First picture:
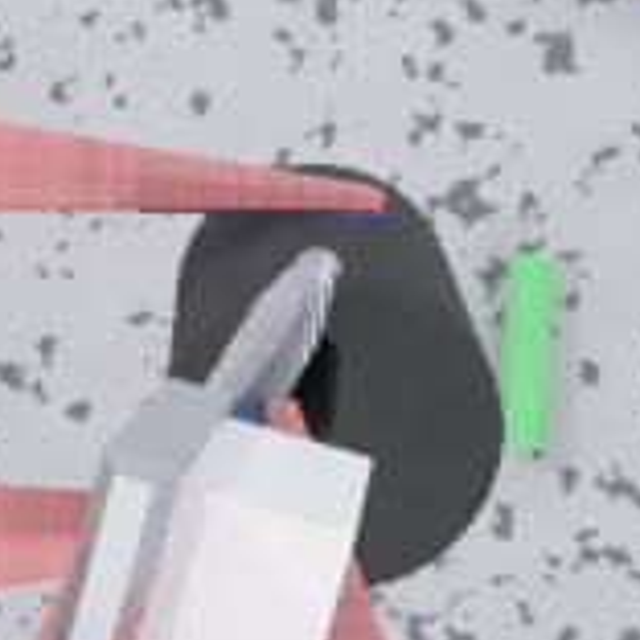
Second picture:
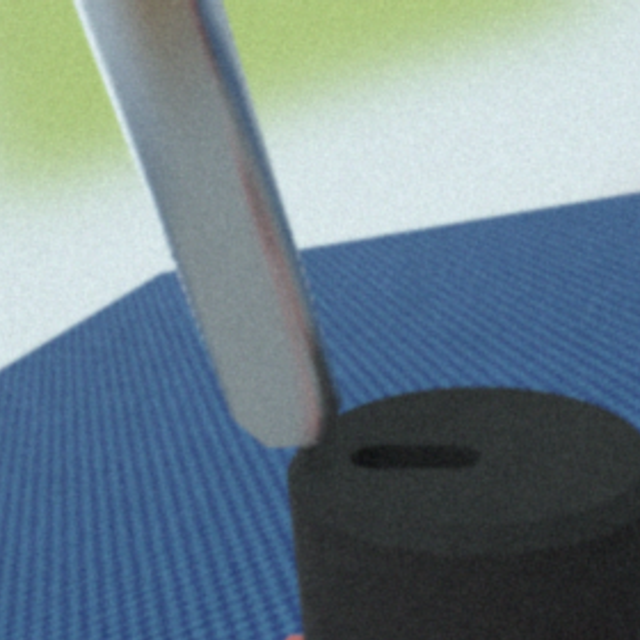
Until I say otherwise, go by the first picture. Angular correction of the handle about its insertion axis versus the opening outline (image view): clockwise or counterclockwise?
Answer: counterclockwise
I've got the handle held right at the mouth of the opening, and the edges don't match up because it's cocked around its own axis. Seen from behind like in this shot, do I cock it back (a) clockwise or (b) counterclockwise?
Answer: b
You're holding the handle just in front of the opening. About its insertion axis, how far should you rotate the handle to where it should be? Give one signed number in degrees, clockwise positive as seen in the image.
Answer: -12.5°
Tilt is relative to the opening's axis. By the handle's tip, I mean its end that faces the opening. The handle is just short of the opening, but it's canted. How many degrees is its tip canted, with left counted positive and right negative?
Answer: -4.9°
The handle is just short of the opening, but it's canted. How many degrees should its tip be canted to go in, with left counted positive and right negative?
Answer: +4.9°
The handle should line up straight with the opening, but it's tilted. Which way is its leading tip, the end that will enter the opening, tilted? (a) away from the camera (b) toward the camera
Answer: a
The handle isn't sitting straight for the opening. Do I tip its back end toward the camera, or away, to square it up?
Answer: Away
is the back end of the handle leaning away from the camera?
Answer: no
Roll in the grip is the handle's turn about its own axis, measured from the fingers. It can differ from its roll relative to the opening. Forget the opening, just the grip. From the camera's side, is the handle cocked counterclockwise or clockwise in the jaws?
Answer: clockwise
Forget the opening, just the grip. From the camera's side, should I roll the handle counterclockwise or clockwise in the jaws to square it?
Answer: counterclockwise
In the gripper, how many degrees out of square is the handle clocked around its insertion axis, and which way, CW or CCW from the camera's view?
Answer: 15.0° CW
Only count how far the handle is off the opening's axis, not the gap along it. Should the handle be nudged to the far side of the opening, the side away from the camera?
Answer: Yes
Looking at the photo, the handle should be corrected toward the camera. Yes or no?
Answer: No
